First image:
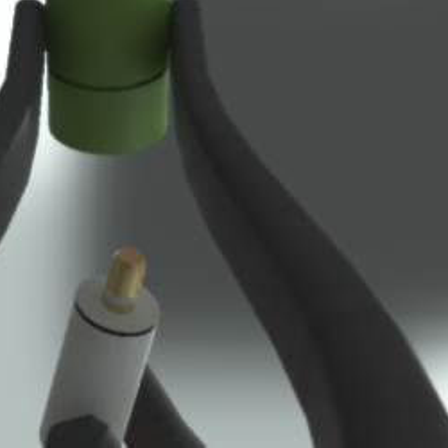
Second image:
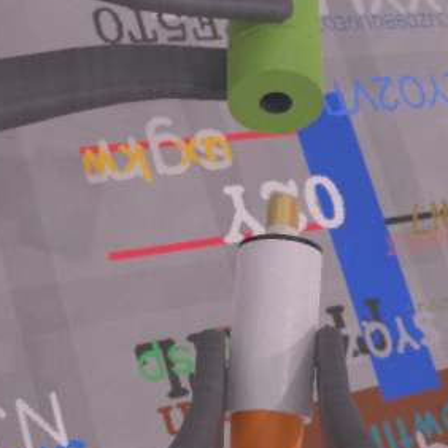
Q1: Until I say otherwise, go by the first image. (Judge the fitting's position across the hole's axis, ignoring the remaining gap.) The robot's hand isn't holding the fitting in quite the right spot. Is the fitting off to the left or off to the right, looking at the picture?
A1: It's off to the right.

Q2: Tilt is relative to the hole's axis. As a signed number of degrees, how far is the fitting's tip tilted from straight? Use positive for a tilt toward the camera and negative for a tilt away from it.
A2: -2.4°

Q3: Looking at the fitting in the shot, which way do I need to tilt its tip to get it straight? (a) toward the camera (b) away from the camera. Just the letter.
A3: a

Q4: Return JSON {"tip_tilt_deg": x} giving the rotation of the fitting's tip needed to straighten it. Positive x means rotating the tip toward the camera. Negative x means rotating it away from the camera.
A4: {"tip_tilt_deg": 2.4}

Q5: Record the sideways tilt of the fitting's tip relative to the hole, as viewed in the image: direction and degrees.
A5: Right, 13.0°
